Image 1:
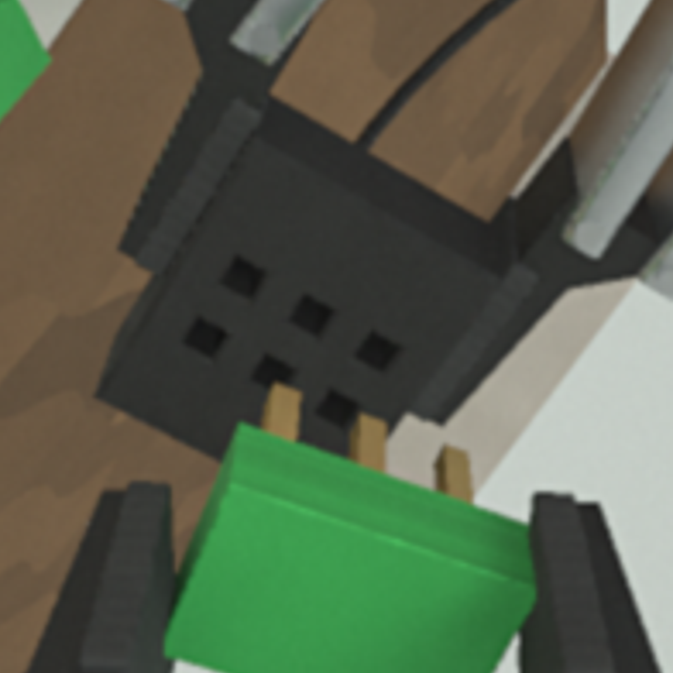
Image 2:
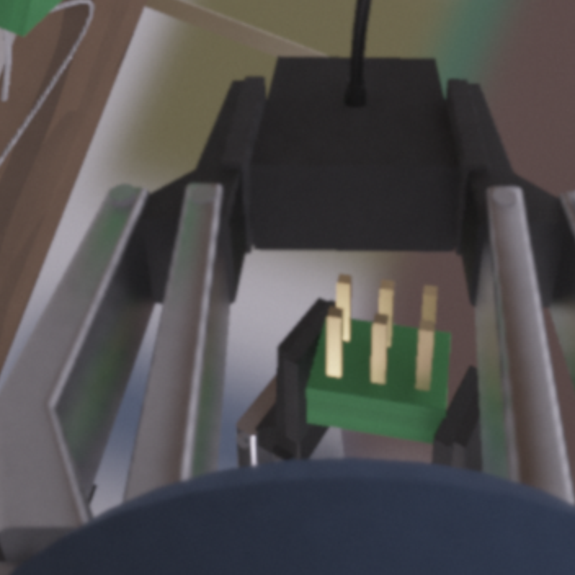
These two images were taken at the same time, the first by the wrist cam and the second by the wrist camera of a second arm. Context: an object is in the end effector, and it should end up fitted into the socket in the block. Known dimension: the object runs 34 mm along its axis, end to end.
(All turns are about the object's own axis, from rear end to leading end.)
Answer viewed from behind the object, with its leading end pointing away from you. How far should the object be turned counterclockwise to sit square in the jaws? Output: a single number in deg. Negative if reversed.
+21
